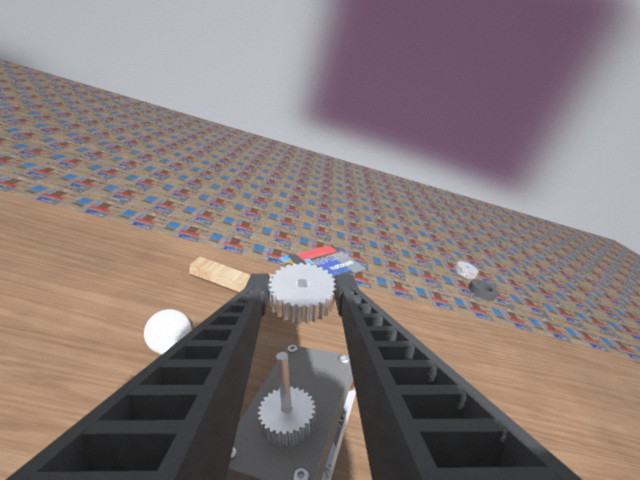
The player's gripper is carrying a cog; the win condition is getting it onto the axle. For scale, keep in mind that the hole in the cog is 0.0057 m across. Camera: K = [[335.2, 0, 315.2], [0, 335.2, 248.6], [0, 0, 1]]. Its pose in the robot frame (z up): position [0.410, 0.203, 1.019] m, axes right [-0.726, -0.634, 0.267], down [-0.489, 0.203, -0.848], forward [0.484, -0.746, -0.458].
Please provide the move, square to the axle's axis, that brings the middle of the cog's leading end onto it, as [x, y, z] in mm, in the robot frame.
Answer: [5.7, 8.7, -2.9]
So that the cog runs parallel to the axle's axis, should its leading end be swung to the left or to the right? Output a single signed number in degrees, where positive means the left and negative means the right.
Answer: -4
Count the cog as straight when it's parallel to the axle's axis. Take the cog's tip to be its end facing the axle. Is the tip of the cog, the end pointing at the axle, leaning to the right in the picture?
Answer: No
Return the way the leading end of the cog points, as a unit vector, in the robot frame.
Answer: [-0.09, -0.22, -0.97]
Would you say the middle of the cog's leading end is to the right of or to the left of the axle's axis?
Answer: right
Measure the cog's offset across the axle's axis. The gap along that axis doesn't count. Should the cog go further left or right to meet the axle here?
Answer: left
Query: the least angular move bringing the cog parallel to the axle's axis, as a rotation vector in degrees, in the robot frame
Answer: [6, 11, -3]
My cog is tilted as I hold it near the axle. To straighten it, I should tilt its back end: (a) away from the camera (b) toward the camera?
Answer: a
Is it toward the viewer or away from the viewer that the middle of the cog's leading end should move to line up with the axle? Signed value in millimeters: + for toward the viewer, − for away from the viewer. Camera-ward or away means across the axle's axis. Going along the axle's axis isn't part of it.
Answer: +2
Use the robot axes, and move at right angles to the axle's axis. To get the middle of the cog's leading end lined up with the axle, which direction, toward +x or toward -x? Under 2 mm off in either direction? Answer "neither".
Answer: +x
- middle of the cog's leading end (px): [302, 299]
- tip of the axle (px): [281, 355]
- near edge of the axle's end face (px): [282, 359]
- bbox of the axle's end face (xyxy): [276, 352, 287, 359]
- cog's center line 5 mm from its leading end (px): [302, 291]
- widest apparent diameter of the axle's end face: 11 px
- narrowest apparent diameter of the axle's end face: 7 px
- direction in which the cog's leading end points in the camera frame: [-0.05, 0.82, 0.56]
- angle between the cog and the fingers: 70 deg
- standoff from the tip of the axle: 27 mm
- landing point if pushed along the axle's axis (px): [305, 351]
